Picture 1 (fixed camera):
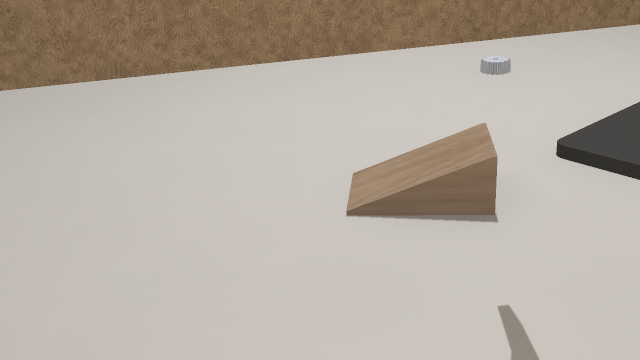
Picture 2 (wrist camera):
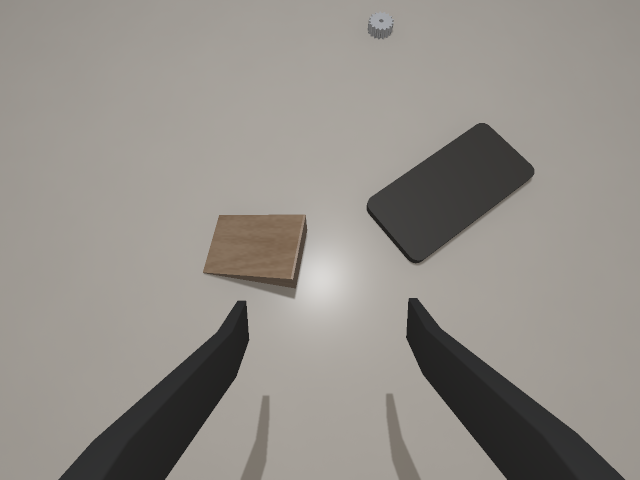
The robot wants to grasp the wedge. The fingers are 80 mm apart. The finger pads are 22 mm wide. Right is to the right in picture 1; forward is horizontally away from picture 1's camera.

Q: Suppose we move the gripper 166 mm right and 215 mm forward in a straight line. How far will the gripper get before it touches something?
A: All the way
